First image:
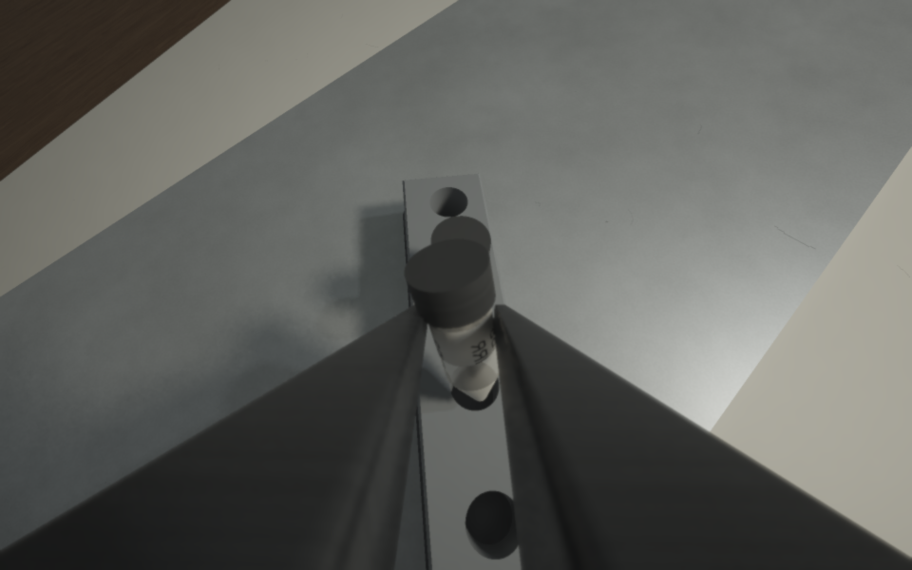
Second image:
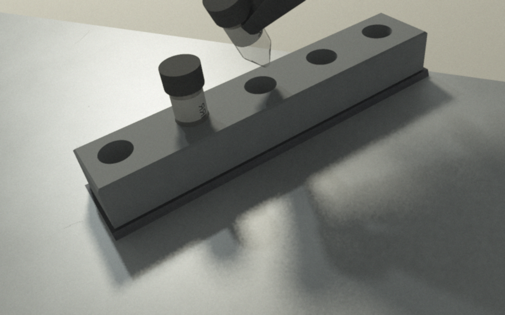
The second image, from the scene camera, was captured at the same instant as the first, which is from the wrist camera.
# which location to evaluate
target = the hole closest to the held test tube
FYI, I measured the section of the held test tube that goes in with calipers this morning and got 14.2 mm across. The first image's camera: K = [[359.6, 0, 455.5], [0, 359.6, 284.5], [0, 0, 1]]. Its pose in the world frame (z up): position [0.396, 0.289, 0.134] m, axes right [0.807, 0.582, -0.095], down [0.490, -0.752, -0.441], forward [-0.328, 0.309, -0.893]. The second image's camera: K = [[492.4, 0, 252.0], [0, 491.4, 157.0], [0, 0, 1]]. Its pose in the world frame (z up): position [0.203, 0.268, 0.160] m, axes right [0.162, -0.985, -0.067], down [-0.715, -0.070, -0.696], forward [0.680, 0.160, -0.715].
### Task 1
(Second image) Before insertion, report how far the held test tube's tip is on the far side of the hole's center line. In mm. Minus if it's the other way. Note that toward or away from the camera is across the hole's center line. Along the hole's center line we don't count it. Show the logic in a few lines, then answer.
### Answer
Tip at (266, 64), hole at (260, 84)
Gap along the axis ≈ 8.7 mm
Pushed straight in, it lands at (268, 80)
Its miss has a component of 3.3 px away from the camera
Scale that way ≈ 1.19 px/mm
Offset = 3.3 / 1.19 = 2.8 mm
So: 2.8

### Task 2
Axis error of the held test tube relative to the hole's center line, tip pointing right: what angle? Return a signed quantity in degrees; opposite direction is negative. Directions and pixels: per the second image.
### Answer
17

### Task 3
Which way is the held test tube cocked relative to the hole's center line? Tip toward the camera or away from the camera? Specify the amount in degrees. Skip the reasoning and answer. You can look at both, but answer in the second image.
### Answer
Away, 20°
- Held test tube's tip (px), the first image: (480, 395)
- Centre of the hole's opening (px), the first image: (474, 385)
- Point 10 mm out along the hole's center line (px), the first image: (476, 377)
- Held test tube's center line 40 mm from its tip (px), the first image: (451, 284)
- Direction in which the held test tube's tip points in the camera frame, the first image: [0.19, 0.76, 0.62]
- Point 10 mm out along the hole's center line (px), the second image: (257, 65)
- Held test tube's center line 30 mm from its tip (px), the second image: (239, 20)
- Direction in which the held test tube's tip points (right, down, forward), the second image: [0.38, 0.42, 0.82]
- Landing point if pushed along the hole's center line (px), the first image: (478, 400)

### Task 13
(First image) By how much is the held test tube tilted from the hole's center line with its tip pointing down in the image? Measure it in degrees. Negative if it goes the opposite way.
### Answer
23
